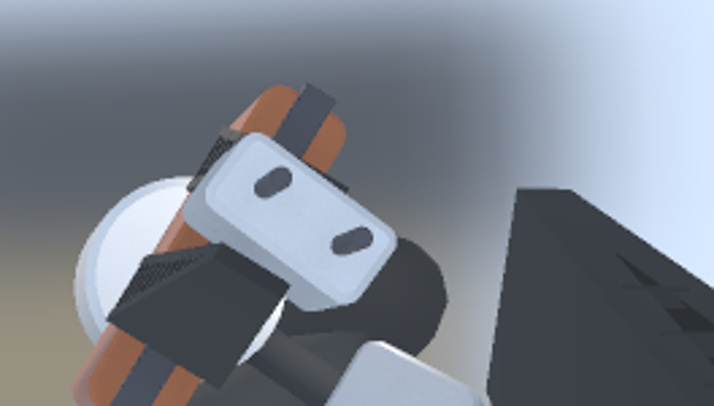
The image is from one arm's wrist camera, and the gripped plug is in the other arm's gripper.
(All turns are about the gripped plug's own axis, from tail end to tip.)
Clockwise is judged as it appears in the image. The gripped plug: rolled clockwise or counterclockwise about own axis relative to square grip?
clockwise
